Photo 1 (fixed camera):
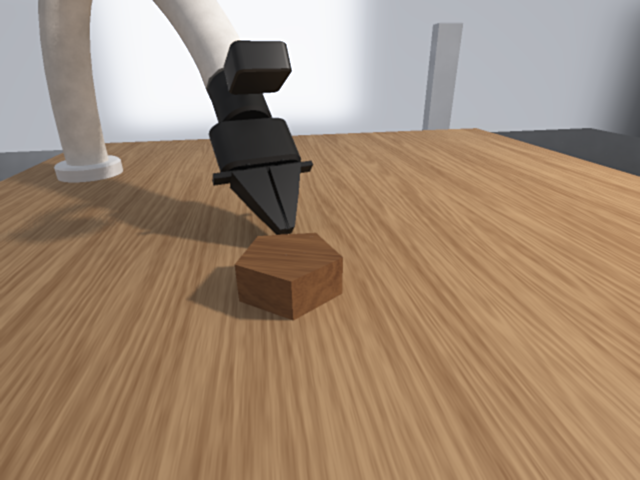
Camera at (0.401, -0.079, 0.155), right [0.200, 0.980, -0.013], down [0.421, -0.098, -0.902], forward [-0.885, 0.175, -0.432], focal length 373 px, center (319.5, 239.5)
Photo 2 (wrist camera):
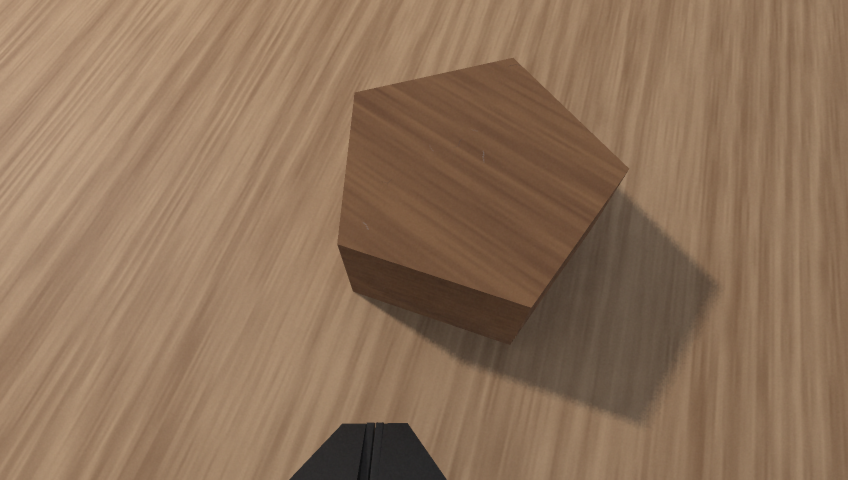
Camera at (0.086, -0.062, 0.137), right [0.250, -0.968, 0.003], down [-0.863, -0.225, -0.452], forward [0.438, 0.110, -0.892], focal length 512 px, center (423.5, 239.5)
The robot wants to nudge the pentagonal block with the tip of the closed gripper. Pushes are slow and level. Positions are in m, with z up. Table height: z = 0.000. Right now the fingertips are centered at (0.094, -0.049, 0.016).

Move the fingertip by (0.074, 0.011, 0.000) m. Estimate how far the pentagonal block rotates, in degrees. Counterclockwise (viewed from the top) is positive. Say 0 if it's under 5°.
-30

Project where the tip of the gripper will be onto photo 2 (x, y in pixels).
(413, 164)

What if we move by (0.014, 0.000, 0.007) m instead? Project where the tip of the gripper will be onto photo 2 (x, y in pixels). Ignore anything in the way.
(392, 373)

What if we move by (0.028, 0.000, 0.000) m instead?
(410, 323)

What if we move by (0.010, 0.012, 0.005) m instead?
(335, 381)

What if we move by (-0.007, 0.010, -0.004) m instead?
(326, 466)
